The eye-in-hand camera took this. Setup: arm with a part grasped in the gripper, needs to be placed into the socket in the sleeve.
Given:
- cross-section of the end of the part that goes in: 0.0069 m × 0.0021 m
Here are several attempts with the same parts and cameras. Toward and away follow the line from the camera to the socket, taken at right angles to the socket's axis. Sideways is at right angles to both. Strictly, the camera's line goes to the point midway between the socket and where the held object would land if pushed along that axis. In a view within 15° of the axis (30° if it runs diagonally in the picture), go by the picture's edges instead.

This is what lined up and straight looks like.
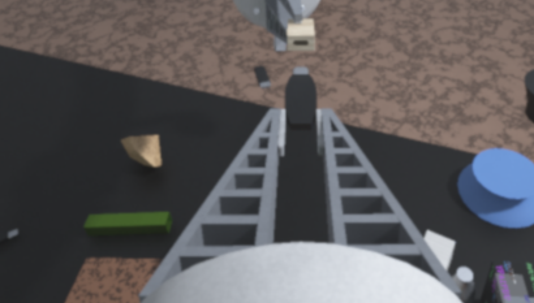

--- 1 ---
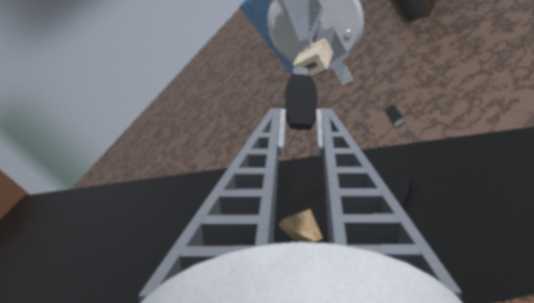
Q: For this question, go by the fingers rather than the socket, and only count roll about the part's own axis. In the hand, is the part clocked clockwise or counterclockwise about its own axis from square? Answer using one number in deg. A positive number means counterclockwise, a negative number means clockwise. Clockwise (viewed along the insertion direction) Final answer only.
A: -5
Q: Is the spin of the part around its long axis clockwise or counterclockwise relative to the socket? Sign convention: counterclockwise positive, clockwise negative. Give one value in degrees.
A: -35
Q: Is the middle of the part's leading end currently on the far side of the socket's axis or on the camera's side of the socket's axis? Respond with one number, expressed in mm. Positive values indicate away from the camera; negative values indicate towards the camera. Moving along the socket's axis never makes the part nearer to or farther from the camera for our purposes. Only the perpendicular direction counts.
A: -2
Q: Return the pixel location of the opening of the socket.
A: (309,66)

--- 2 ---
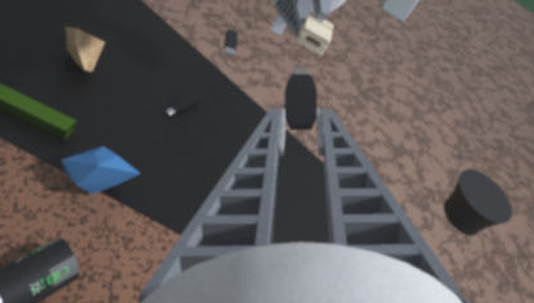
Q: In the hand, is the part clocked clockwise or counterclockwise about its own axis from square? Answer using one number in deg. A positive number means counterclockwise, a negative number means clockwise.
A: 0
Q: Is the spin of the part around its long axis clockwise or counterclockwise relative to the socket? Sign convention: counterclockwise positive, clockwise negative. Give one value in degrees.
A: 29
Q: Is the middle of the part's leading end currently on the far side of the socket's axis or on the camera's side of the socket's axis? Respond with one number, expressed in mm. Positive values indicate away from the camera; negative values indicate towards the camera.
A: 8
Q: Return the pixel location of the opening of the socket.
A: (313,41)

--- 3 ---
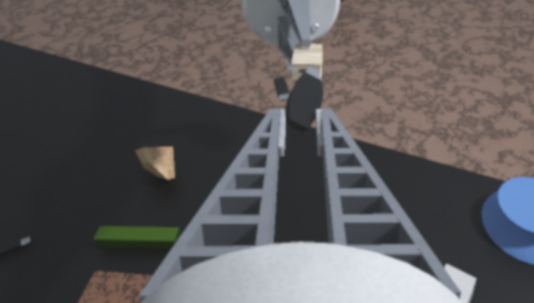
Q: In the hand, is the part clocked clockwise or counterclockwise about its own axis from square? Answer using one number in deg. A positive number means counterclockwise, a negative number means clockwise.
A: -26
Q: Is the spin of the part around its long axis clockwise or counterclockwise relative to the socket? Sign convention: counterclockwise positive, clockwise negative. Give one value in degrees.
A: -26
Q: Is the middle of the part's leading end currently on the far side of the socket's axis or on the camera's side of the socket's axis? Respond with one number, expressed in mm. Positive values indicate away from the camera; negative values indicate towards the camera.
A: -5
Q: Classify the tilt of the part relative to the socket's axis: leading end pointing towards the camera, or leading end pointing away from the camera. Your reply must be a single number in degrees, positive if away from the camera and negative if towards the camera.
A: 0
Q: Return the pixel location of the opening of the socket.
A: (306,71)

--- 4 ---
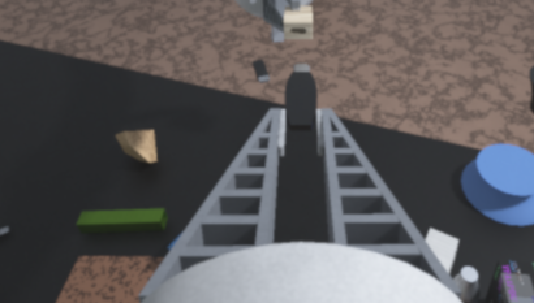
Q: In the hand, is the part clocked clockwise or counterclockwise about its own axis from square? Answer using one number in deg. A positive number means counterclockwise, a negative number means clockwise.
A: 0
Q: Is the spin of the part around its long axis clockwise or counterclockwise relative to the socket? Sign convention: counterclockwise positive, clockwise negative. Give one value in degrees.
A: 0
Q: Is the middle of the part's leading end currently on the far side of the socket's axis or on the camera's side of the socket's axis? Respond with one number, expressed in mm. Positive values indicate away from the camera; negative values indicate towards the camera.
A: 9
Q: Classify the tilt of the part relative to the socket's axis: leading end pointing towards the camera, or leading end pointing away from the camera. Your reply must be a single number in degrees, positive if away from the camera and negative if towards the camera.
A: -2
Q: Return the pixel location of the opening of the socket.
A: (298,30)

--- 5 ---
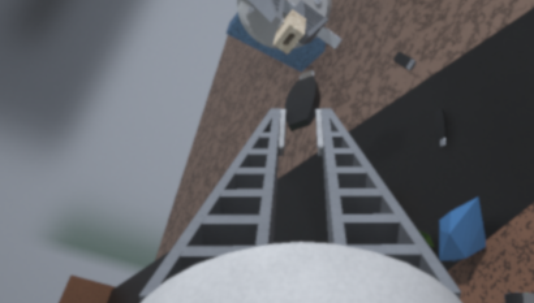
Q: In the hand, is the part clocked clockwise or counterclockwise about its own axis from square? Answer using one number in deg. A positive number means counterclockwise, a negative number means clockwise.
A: 23
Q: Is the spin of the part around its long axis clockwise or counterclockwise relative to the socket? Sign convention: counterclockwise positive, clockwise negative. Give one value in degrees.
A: -30
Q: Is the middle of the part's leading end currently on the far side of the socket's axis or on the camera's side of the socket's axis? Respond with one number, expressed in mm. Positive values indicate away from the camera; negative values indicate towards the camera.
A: 7
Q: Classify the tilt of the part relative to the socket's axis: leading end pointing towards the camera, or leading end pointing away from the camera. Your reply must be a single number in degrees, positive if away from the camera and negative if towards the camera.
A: 2
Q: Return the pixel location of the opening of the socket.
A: (288,39)

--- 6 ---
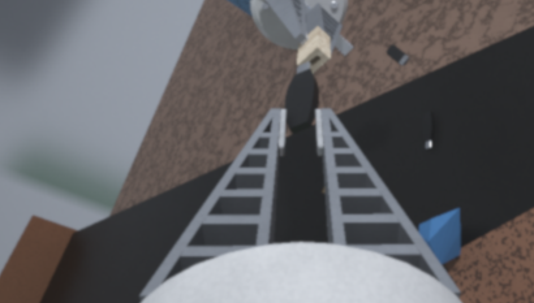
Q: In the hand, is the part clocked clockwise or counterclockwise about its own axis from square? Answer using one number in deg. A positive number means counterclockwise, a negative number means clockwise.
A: 28
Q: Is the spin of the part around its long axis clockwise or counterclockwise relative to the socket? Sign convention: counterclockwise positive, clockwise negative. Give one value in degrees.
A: -18
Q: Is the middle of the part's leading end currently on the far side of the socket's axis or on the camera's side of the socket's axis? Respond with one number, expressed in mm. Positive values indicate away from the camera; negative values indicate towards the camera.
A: -4
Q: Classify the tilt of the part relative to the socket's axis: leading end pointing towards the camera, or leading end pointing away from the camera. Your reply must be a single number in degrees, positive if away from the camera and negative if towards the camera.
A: 0
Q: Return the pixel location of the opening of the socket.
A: (313,61)

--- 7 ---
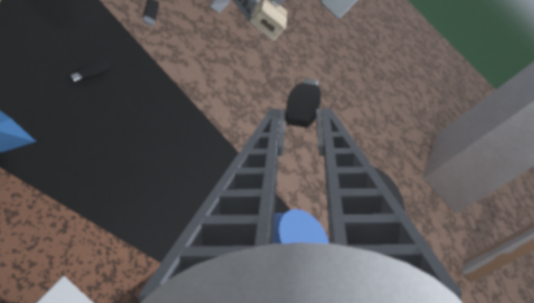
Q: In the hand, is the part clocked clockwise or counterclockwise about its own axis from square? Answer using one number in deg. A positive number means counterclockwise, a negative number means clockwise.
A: -7
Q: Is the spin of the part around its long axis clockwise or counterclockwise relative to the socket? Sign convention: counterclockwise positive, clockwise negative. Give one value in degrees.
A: 35
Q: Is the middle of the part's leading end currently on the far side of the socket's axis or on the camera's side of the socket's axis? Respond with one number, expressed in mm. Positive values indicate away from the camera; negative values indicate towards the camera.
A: 21
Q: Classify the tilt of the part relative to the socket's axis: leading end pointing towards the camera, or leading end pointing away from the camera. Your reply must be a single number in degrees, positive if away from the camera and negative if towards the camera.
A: 9
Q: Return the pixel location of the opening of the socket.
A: (267,25)
